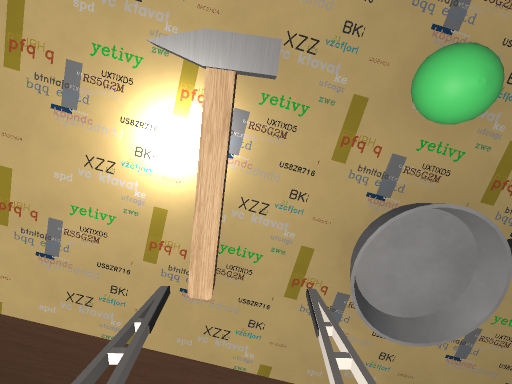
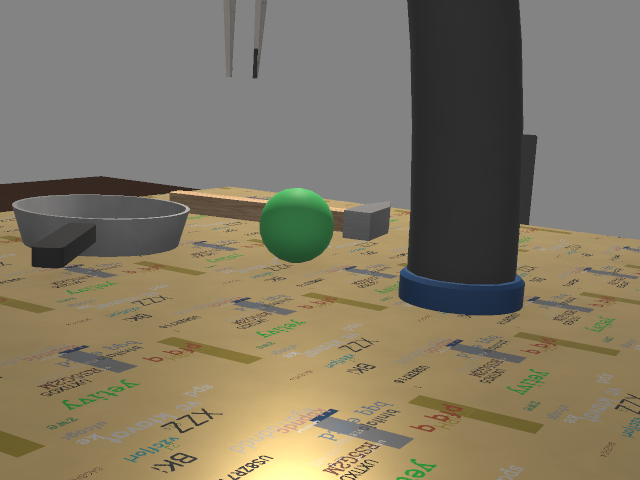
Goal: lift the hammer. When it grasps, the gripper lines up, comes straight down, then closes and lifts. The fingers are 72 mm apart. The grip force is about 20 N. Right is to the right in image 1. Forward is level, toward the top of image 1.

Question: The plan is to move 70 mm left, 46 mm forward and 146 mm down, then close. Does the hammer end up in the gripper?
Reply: No
